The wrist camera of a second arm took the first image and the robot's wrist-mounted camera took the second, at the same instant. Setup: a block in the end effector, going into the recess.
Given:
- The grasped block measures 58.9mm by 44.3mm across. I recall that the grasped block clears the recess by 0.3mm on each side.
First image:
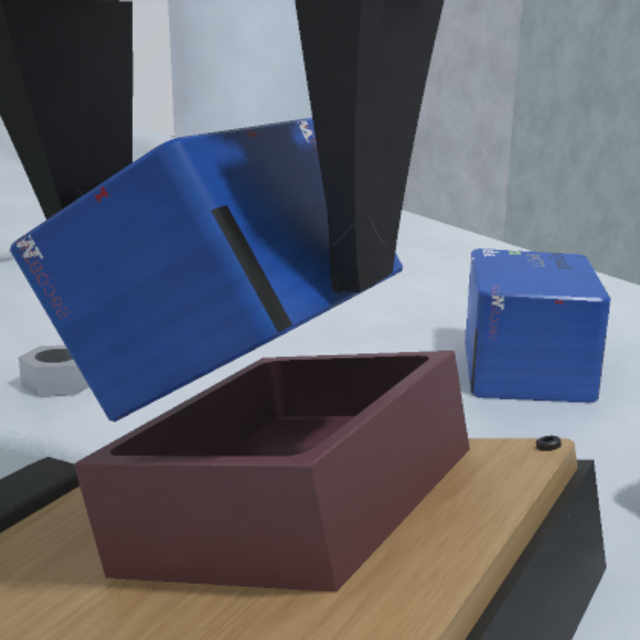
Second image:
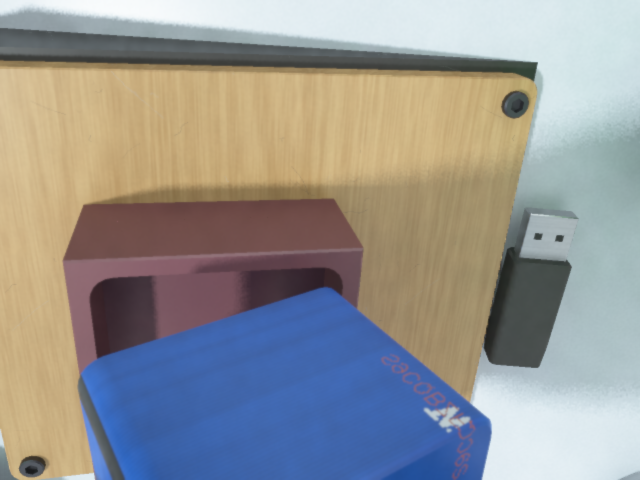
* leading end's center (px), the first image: [269, 340]
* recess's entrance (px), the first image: [281, 400]
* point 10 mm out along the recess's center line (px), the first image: [272, 355]
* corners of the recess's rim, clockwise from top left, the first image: [99, 455], [266, 360], [435, 354], [303, 456]
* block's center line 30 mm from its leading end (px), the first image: [196, 209]
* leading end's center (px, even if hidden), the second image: [227, 453]
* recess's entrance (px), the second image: [223, 403]
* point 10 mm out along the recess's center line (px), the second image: [227, 440]
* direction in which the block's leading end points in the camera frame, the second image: [-0.54, -0.40, 0.74]
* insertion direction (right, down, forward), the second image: [-0.21, -0.44, 0.88]
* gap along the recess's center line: 13.1 mm
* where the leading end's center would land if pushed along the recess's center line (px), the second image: [223, 403]
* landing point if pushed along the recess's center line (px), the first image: [282, 400]
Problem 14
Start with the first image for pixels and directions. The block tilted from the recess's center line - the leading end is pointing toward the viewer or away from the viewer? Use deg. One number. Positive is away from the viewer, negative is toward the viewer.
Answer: -12.3
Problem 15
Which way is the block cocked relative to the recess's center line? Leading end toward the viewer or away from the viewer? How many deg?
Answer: toward, 12.3°
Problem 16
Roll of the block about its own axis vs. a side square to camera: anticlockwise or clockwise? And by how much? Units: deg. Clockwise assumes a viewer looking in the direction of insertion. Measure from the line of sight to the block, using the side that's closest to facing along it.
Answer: clockwise, 34.4°
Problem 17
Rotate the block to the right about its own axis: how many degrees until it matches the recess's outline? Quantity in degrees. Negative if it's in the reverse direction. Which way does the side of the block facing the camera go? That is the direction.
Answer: -2.1
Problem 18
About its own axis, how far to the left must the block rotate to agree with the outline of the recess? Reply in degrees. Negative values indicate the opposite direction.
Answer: 2.1
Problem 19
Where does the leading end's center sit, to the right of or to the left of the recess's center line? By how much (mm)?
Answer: 0.0 mm
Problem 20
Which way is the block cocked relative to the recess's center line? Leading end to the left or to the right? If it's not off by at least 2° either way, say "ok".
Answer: right
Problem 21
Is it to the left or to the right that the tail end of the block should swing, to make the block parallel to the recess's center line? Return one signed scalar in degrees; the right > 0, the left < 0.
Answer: 16.9
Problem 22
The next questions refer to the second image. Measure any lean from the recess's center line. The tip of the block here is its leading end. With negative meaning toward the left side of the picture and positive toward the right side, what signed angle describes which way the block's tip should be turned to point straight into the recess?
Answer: +20.7°
